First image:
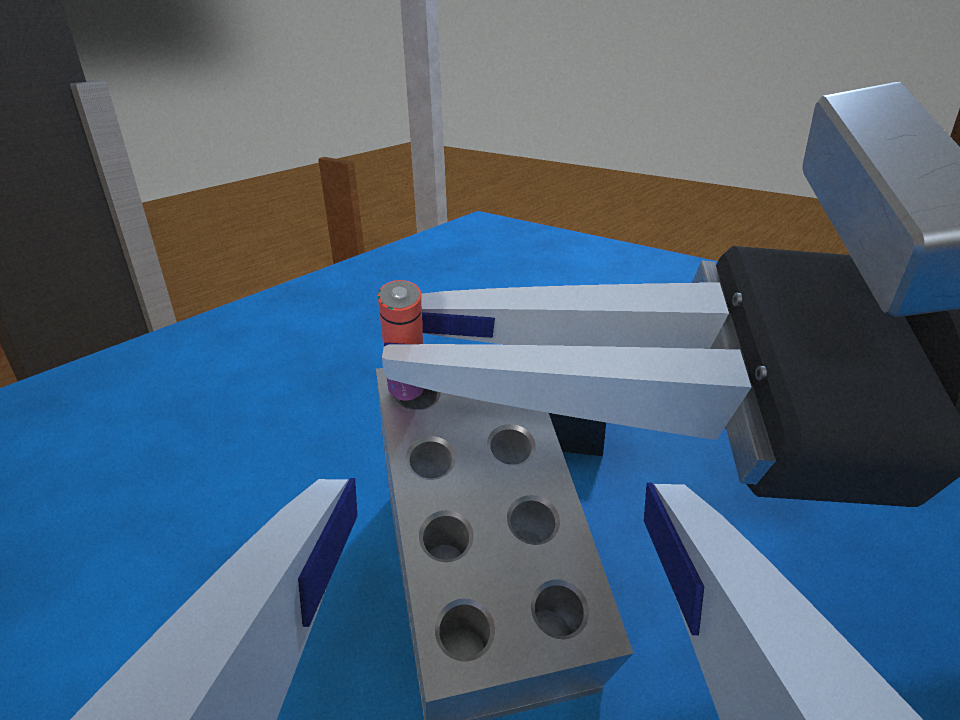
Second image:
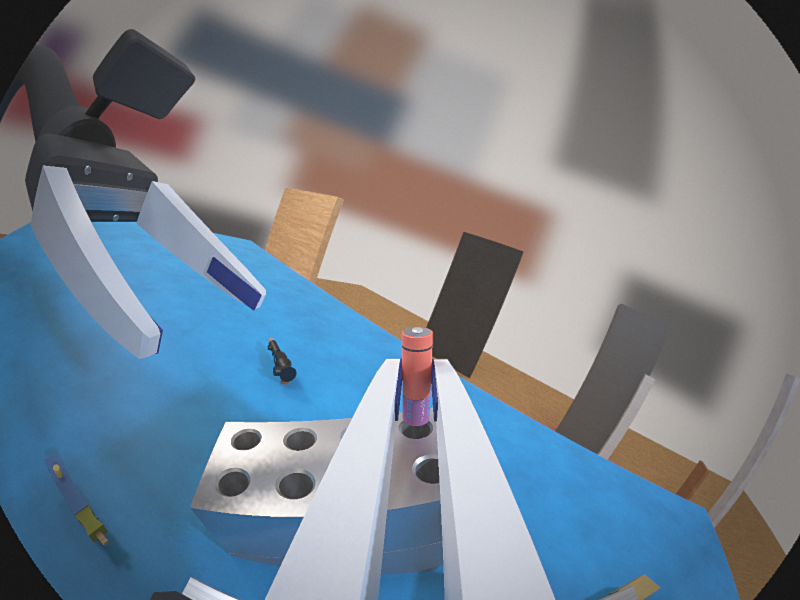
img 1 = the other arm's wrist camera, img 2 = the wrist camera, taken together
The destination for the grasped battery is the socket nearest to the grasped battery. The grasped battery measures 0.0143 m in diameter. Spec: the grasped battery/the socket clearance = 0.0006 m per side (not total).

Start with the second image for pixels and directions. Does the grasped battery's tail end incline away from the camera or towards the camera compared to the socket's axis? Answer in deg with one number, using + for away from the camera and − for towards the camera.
1

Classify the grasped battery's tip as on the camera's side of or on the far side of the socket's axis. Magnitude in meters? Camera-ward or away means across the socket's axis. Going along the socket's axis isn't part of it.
Far side, 0.0044 m

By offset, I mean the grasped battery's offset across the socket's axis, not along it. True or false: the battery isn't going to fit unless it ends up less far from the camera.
True
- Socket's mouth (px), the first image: [417, 391]
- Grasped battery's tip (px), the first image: [406, 386]
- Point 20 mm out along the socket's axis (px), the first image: [416, 359]
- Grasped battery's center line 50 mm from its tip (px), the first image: [399, 294]
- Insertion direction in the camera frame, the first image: [-0.06, 0.64, 0.77]
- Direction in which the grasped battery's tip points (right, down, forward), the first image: [-0.05, 0.64, 0.77]
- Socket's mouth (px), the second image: [415, 427]
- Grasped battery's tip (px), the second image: [416, 418]
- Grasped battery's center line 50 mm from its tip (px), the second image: [417, 331]
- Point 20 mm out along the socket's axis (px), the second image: [416, 397]
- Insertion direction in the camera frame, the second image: [0.00, 0.96, 0.27]
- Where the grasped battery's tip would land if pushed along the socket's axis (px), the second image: [415, 422]
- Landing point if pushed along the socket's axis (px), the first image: [406, 390]
